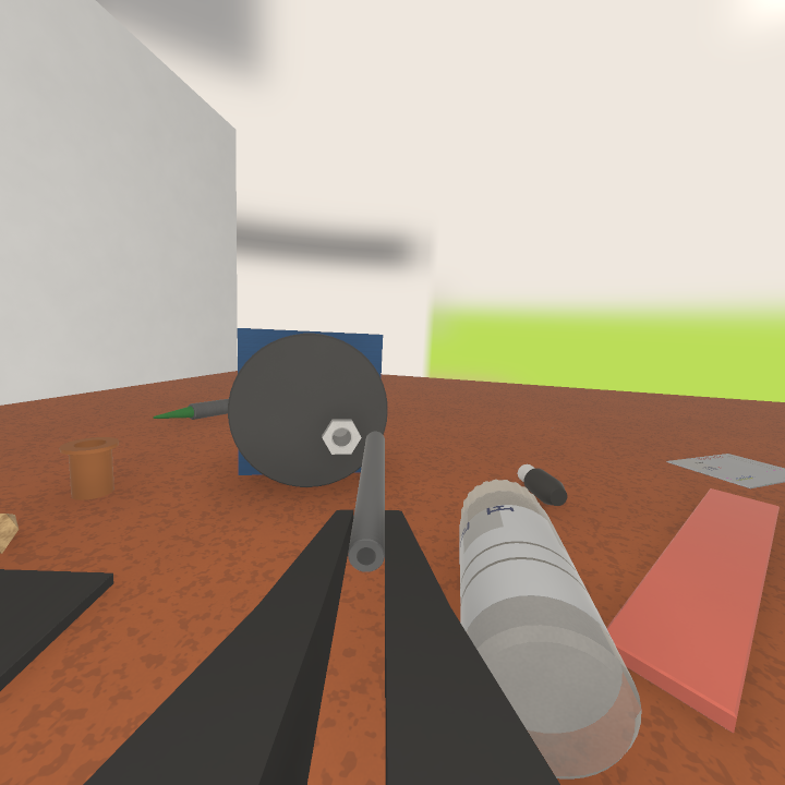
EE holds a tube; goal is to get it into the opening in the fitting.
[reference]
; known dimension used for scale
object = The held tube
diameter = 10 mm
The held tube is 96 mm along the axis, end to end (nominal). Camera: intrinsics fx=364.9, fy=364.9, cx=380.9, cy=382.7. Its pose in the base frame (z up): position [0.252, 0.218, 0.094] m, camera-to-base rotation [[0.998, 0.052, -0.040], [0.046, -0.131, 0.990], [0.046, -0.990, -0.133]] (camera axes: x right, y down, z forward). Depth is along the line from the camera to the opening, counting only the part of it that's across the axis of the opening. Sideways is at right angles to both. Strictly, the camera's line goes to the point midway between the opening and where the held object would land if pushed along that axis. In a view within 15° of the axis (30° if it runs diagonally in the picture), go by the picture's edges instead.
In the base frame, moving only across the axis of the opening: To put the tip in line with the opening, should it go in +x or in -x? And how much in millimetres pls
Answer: 16.0 mm -x
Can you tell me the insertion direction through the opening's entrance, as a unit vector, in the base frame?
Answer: [-0.22, 0.97, 0.00]
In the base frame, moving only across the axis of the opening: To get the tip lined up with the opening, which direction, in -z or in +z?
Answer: -z
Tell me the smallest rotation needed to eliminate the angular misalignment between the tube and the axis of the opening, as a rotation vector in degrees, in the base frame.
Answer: [-2, -1, 11]
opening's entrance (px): (342, 437)
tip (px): (375, 440)
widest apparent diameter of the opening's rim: 19 px
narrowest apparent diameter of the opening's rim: 18 px
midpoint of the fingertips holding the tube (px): (369, 515)
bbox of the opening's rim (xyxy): [332, 428, 351, 446]
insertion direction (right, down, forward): [-0.18, -0.14, 0.97]
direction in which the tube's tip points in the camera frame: [0.01, -0.17, 0.98]
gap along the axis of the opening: 14.5 mm
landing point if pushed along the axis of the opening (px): (371, 432)
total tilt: 11°
